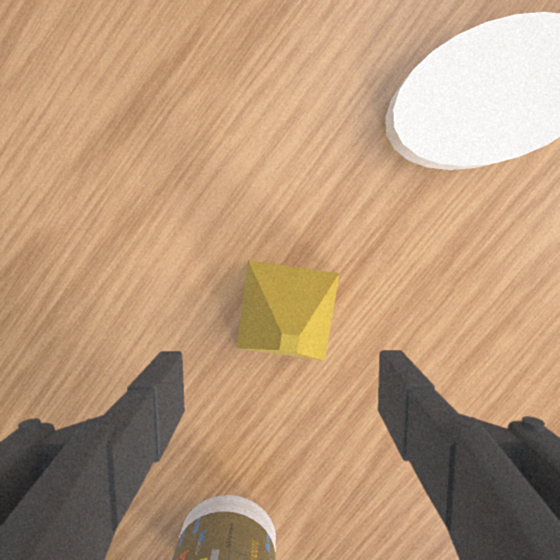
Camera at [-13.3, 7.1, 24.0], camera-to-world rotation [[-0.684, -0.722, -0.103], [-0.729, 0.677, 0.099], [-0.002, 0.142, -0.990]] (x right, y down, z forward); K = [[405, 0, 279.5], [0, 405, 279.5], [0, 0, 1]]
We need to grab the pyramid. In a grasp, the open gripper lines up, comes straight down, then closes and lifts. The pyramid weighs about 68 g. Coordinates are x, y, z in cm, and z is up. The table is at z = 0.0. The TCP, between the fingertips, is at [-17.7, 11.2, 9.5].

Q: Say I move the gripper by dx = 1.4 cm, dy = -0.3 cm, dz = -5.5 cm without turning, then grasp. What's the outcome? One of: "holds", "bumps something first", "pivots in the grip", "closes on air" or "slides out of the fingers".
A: holds

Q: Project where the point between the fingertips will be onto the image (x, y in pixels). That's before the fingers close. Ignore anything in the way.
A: [266, 315]

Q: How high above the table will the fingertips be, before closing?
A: 4.0 cm

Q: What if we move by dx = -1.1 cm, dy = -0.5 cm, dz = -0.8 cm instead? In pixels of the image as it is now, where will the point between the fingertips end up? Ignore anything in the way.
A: [309, 386]

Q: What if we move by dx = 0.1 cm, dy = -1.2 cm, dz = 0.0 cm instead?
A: [302, 358]

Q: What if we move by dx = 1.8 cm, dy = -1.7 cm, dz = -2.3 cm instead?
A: [280, 305]

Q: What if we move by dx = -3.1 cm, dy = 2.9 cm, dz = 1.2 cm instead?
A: [280, 507]

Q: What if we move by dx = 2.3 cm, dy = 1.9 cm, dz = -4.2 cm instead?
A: [220, 340]

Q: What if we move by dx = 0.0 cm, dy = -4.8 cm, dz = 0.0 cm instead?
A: [376, 296]

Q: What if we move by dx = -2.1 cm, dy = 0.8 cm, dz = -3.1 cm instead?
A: [299, 397]

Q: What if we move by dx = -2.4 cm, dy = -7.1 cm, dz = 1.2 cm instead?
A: [482, 307]
